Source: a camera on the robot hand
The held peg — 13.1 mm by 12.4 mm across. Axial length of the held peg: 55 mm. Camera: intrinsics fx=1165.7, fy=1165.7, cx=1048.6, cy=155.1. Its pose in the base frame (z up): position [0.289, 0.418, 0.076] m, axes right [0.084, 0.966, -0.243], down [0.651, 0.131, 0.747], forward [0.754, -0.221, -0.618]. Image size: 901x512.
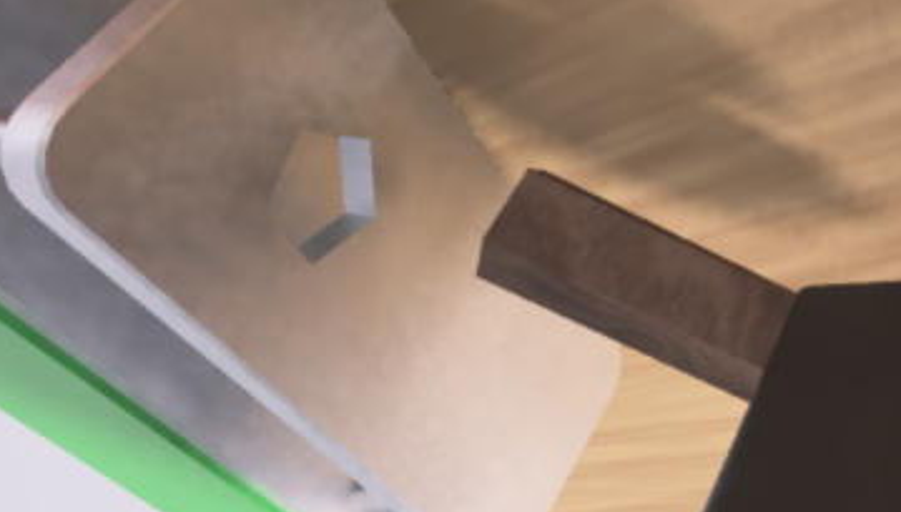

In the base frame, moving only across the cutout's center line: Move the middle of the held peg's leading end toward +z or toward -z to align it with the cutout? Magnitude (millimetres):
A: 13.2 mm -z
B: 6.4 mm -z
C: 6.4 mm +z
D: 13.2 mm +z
C
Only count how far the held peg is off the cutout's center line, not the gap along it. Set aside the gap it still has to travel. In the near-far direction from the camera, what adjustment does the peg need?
Move it nearer the camera.
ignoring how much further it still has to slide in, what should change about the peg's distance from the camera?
make it closer
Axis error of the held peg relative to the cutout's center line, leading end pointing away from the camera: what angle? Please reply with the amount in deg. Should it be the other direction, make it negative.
-26
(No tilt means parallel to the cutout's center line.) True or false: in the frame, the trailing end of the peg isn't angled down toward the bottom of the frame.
False
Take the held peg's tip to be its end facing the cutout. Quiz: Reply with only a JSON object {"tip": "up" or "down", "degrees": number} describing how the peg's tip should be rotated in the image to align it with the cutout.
{"tip": "down", "degrees": 17}
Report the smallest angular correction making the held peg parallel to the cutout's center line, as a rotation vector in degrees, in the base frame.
[-1, 0, 31]
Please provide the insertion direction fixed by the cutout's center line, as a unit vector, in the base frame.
[0.00, -1.00, 0.00]
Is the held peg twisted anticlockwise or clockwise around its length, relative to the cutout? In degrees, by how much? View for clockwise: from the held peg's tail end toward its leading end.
Clockwise, 4 degrees
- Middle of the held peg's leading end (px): (509, 216)
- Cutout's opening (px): (326, 193)
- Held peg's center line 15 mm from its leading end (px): (644, 280)
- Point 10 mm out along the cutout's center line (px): (413, 208)
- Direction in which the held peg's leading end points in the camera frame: [-0.87, -0.46, -0.18]
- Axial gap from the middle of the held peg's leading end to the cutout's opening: 12.1 mm
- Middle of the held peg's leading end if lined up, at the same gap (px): (432, 211)
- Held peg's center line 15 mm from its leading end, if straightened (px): (637, 238)
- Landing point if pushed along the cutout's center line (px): (410, 200)
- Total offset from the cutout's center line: 11.0 mm
